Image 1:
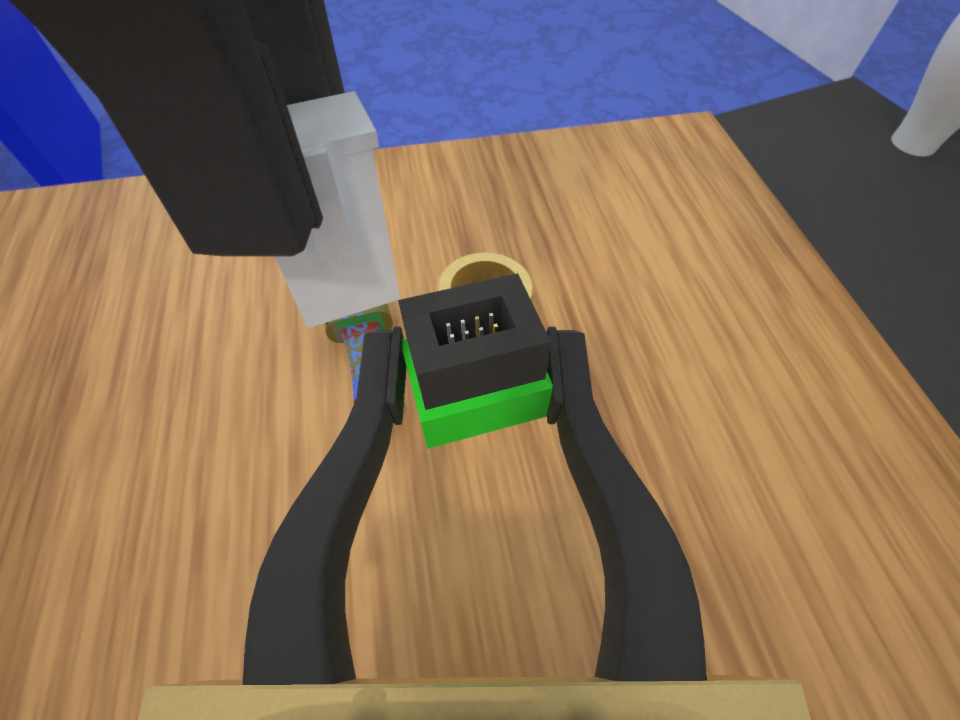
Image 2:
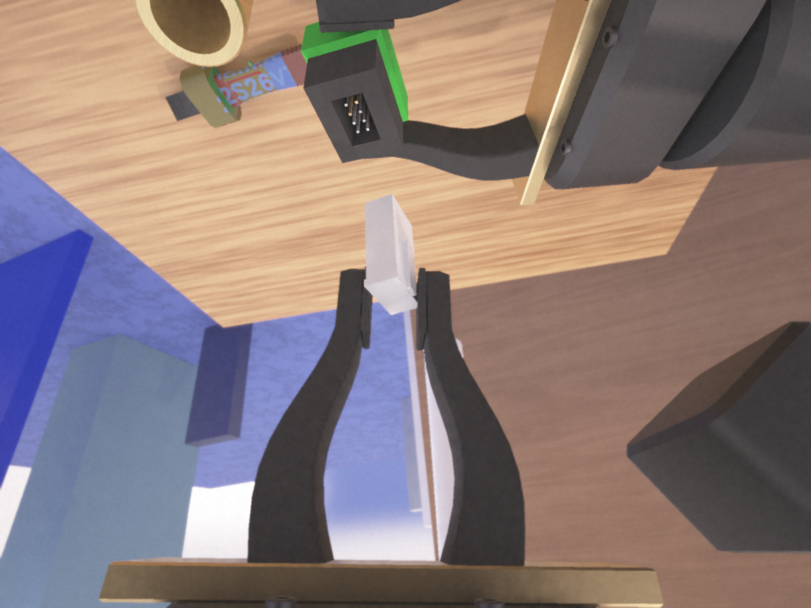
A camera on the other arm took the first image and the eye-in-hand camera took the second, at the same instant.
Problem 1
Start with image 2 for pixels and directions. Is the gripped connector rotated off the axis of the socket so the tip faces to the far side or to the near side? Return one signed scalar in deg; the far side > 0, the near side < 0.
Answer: 2
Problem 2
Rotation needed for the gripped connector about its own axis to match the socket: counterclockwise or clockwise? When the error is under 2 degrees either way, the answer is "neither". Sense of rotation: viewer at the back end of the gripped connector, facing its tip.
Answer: Clockwise
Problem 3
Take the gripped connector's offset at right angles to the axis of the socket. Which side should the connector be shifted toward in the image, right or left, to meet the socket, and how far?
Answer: Left, 9.9 mm
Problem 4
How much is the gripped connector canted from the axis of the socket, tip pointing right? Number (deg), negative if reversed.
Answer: -3
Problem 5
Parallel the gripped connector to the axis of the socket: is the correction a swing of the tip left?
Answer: No
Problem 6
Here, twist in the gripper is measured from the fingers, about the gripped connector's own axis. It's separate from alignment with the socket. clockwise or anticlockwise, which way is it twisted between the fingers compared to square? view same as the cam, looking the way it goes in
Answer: anticlockwise
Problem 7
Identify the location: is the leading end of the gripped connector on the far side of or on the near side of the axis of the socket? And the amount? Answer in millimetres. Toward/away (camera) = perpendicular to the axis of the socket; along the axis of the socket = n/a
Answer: Far side, 18.7 mm
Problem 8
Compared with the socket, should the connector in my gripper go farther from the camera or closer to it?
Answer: It should go closer to the camera.
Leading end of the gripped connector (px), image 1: [348, 295]
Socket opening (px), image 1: [471, 320]
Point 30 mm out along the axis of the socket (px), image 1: [464, 189]
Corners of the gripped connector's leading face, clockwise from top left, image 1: [296, 291], [384, 264], [400, 300], [307, 329]
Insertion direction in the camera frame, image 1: [0.02, 0.59, 0.81]
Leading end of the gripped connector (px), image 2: [389, 214]
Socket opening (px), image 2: [357, 121]
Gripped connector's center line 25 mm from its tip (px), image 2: [393, 283]
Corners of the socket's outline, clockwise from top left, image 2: [330, 101], [362, 92], [380, 139], [352, 146]
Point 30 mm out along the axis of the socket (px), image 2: [352, 203]
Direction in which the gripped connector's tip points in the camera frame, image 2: [-0.06, -0.86, 0.51]
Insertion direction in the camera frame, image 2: [-0.02, -0.88, 0.48]
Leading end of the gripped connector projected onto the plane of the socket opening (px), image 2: [389, 173]
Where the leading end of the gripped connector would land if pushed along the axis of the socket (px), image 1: [368, 356]
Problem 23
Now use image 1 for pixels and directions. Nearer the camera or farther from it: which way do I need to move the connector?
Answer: Farther from it.
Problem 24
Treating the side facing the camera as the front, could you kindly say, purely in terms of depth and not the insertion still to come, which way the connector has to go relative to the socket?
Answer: Toward the back
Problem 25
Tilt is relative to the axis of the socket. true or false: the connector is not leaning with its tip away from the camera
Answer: false
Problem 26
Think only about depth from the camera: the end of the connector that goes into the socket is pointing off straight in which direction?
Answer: Away from the camera
